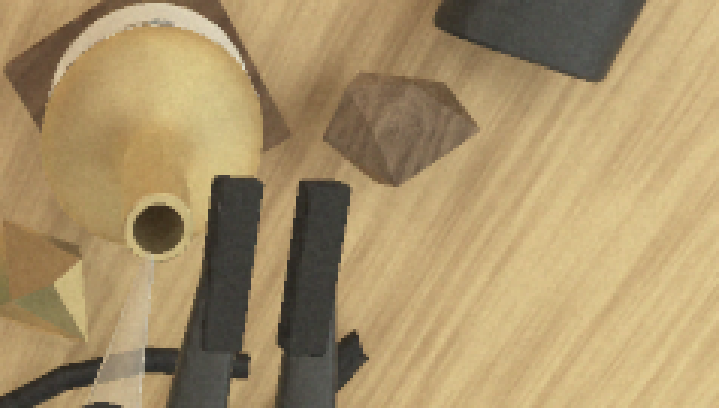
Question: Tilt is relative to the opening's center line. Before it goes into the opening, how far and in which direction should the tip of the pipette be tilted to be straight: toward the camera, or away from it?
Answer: 12° away from the camera

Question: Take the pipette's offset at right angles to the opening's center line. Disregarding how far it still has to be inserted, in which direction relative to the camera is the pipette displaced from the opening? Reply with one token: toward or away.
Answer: toward

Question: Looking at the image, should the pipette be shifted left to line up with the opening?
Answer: No

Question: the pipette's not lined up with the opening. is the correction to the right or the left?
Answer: to the right

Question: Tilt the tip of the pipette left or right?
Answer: Left

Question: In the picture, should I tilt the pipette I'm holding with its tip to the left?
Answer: Yes
